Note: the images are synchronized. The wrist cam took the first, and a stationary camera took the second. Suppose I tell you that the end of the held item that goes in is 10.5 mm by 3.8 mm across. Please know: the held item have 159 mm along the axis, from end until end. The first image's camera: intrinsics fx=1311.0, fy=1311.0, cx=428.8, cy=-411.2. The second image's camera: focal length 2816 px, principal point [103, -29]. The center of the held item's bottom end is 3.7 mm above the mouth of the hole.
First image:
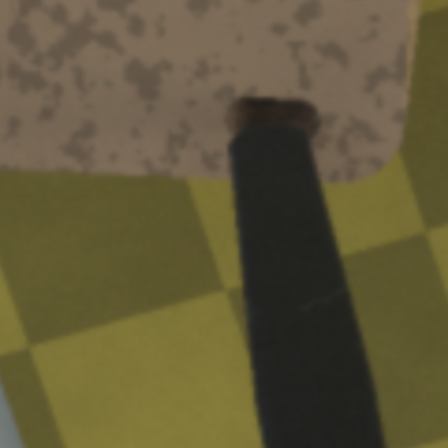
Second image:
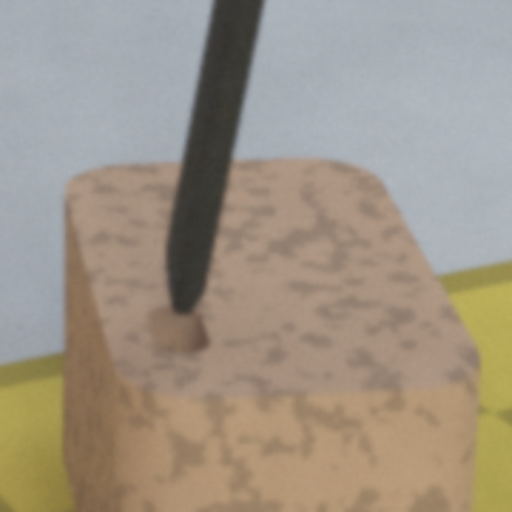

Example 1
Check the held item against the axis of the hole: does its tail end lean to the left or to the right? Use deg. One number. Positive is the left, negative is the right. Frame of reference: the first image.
-11

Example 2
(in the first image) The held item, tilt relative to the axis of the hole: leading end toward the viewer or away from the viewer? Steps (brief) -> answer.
Leading end at [266, 133]
50 mm back along its center line: [304, 333]
If it were straight, that would be at [177, 393]
The difference has a component of 85.9 px toward the viewer
At about 10.03 px/mm, that's 85.9 / 10.03 = 8.6 mm
Its tail end leans asin(8.6 / 50) = 10° that way, so its leading end points away from the viewer
So: away

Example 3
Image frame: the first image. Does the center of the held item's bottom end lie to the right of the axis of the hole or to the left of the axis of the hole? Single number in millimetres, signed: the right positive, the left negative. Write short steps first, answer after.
Leading end at [266, 133], hole at [272, 120]
Gap along the axis ≈ 3.7 mm
Pushed straight in, it lands at [271, 120]
Its miss has a component of 1.1 px to the left
Scale that way ≈ 7.42 px/mm
Offset = 1.1 / 7.42 = 0.1 mm
So: -0.1

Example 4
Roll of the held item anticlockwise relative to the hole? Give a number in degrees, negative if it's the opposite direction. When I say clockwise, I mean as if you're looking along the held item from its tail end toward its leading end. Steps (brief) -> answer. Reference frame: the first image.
Across its leading end, its midline runs from [243, 135] to [290, 131]
Matched to the hole, that would run from [243, 134] to [290, 131]
So it's rolled about 1° anticlockwise
So: 1
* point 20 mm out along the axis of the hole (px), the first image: [245, 200]
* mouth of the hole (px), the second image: [178, 328]
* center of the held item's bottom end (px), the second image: [179, 298]
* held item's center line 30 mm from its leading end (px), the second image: [223, 78]
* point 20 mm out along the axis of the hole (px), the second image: [181, 165]
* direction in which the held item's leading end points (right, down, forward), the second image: [-0.14, 0.85, 0.50]
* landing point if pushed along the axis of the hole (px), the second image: [178, 328]
